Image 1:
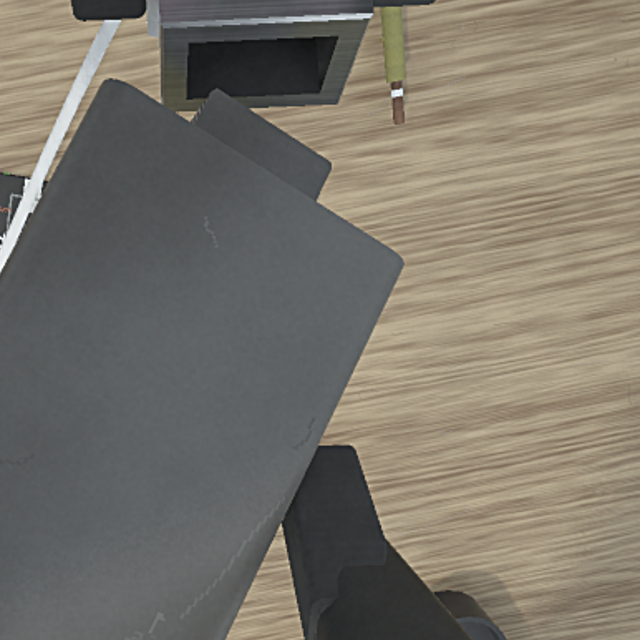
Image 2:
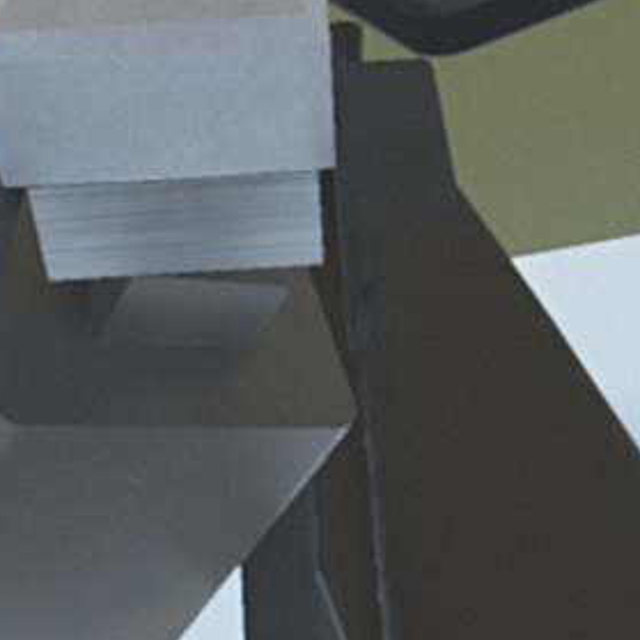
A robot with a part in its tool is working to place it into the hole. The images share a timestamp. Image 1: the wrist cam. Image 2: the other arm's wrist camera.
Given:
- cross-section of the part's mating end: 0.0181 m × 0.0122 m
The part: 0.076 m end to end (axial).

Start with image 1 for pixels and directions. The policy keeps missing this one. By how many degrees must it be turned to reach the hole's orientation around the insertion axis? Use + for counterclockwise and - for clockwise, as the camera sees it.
16°
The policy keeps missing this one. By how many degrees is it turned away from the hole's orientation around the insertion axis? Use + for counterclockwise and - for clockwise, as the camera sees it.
-16°
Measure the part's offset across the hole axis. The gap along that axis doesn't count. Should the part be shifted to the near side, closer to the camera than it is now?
Yes
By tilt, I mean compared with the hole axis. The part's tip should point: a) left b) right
a
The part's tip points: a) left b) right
b
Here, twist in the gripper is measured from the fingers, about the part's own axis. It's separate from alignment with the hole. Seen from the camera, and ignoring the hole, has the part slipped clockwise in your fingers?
Yes
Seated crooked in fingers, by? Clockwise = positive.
+16°
